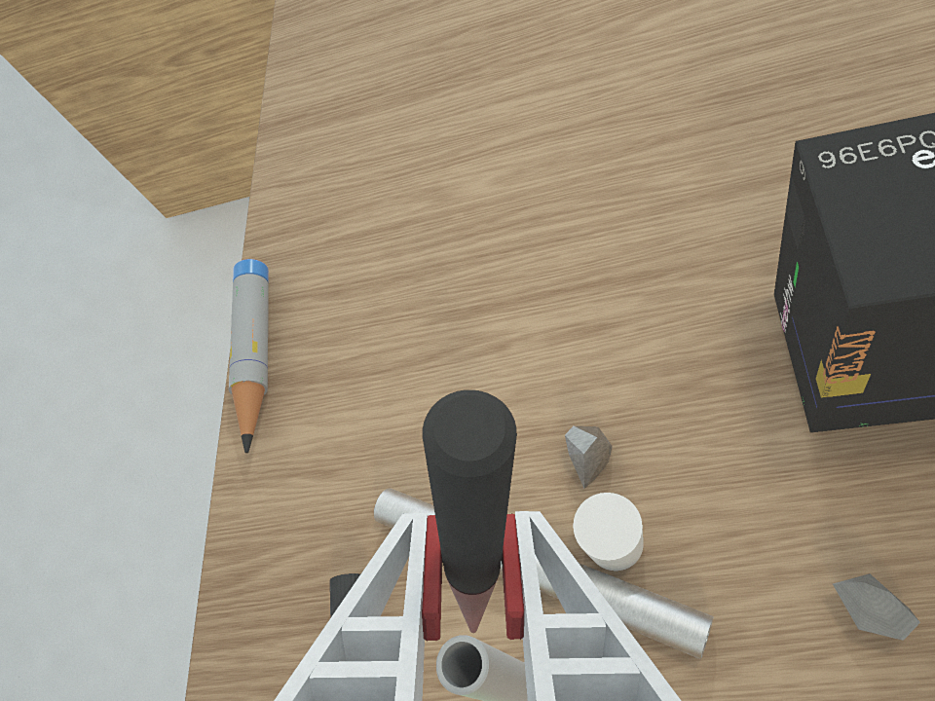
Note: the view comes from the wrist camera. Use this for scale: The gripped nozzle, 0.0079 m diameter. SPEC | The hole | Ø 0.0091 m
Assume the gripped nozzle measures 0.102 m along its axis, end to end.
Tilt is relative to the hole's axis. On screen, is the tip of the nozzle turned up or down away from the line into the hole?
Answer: down
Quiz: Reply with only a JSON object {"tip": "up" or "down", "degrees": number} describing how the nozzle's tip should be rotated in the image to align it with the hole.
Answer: {"tip": "up", "degrees": 7}
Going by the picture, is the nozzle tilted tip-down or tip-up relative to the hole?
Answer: tip-down
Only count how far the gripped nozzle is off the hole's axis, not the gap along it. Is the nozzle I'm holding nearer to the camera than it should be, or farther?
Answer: It's nearer than it should be.
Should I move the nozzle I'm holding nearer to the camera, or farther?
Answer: I should move it farther.
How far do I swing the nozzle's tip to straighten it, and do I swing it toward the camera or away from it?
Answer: 14°, toward the camera
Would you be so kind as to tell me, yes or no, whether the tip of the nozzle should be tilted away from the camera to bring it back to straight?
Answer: No
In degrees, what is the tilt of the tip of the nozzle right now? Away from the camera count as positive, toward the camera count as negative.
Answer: +14°
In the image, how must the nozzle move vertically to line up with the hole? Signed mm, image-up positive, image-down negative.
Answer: -7.2 mm
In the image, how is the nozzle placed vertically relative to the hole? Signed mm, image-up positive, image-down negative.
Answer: +7.2 mm
